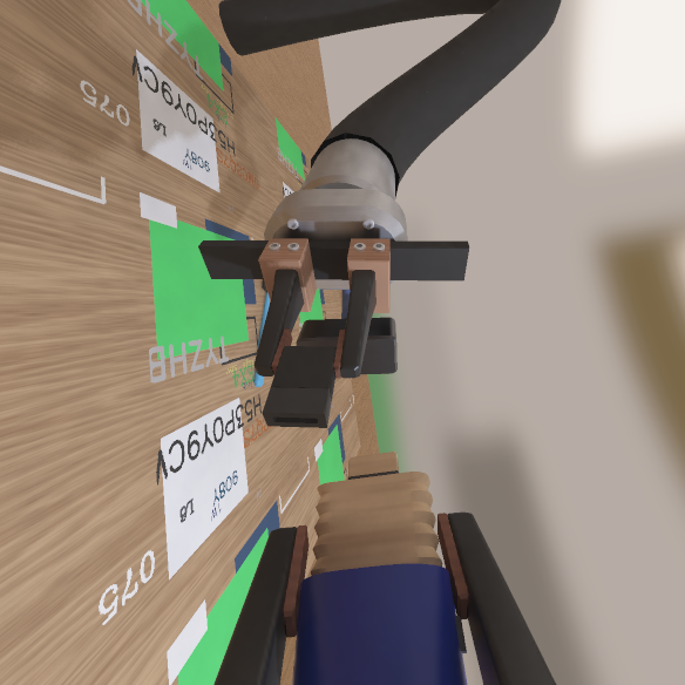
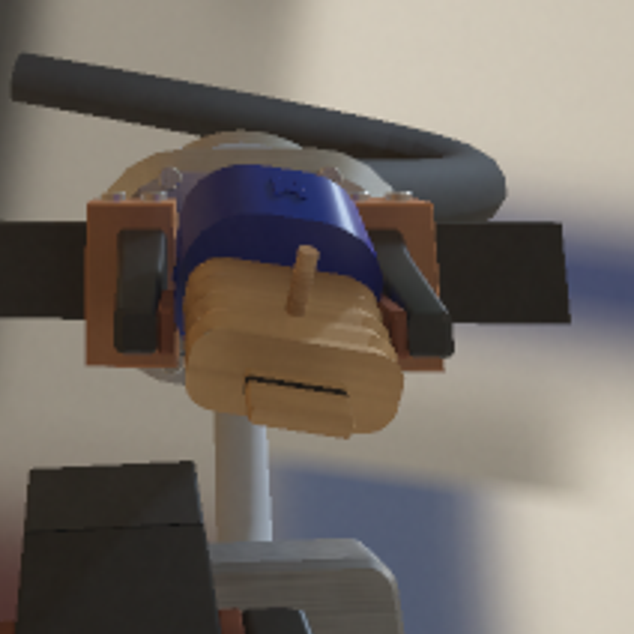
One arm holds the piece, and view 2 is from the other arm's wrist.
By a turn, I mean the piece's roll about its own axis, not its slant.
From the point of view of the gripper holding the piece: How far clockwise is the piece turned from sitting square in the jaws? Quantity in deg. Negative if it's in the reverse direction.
-10
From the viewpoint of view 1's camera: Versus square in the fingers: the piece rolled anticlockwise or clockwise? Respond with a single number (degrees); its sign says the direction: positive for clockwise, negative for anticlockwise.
-10
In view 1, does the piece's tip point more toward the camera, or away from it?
away
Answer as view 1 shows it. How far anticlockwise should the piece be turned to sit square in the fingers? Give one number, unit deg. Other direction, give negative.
-10
